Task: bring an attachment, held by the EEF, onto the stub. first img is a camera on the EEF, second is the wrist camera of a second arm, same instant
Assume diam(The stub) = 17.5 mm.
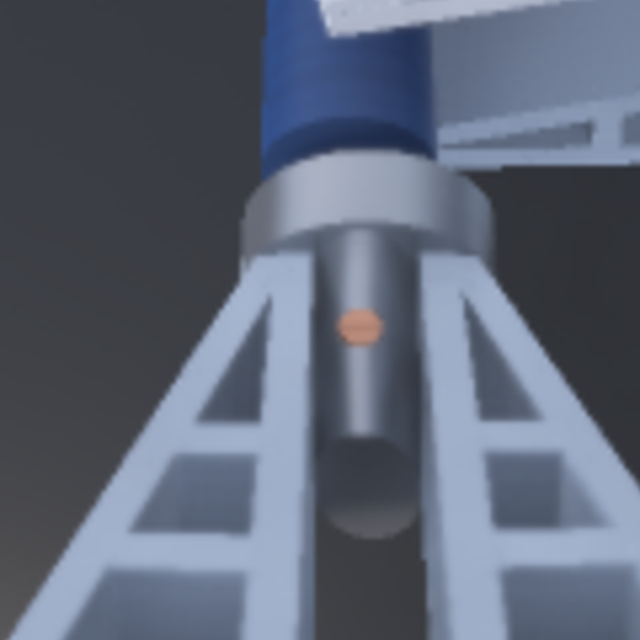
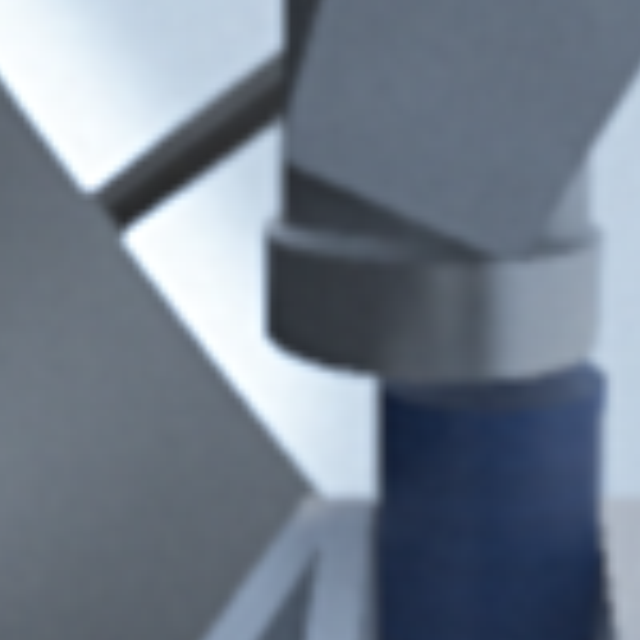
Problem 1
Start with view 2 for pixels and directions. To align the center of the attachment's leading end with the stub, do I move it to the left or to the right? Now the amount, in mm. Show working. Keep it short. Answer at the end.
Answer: Leading end at [431, 337], stub at [490, 375]
Gap along the axis ≈ 3.3 mm
Pushed straight on, it lands at [430, 380]
Its miss has a component of 59.7 px to the left
Scale that way ≈ 13.5 px/mm
Offset = 59.7 / 13.5 = 4.4 mm
Answer: Right, 4.4 mm
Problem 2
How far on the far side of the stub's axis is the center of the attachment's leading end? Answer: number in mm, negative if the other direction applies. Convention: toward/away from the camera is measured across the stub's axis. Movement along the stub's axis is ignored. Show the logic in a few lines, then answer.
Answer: View 2: leading end at [431, 337], stub at [490, 375]
View 1: leading end at [368, 224], stub at [349, 171]
Let g be the gap along the axis, d the offset away from view 2's camera, and s the offset to the right in view 2
s ≈ -4.4 mm
In view 2 it looks 2.7 mm out along the axis: 0.96 g + 0.29 d + 0.01 s = 2.7
In view 1 it looks 1.9 mm across the axis (right is positive): -1.0 d - 0.08 s = 1.9
Solving: g = 3.3 mm, d = -1.5 mm
Answer: -1.5
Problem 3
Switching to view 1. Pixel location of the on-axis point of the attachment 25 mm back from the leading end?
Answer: [367, 451]
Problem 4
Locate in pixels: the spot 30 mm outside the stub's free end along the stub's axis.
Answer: [351, 450]
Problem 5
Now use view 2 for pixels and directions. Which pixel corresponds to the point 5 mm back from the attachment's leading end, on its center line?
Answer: [432, 270]
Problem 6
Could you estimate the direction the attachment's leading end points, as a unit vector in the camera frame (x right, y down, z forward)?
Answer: [-0.03, 0.98, 0.22]
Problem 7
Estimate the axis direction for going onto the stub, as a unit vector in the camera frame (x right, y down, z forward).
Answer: [-0.01, 0.97, 0.24]
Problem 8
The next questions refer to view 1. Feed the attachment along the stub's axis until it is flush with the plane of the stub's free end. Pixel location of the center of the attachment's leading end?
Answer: [368, 196]
